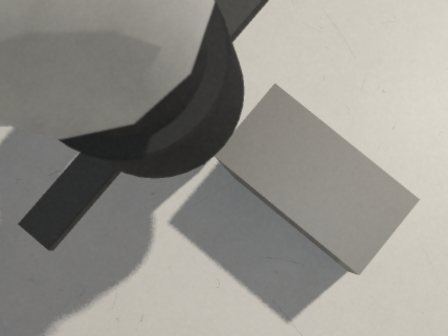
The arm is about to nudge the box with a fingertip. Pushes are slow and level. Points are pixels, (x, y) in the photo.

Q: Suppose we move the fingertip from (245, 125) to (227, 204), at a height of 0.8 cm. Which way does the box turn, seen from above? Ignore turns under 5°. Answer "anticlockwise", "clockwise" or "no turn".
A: anticlockwise
